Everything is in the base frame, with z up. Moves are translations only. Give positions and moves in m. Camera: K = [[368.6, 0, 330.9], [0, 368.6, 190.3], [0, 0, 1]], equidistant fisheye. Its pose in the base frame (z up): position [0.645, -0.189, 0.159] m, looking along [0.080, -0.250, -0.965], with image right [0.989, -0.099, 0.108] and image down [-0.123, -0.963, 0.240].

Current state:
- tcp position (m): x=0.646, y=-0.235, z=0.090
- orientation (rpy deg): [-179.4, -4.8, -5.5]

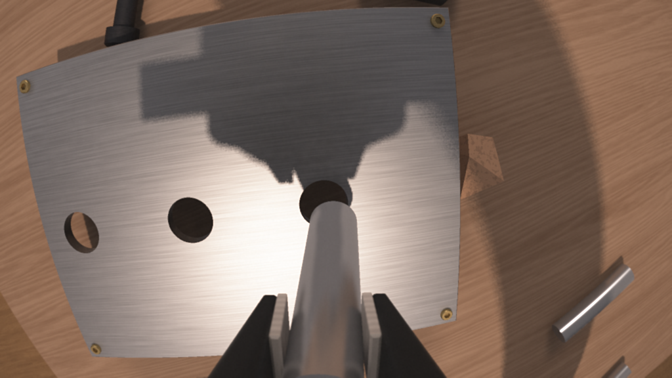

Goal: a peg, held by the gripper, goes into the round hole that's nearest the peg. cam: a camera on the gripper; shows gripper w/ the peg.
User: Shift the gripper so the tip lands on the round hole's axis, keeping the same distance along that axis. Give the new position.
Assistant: x=0.644, y=-0.232, z=0.090
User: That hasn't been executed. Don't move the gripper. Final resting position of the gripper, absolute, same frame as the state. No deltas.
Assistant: x=0.646, y=-0.235, z=0.090
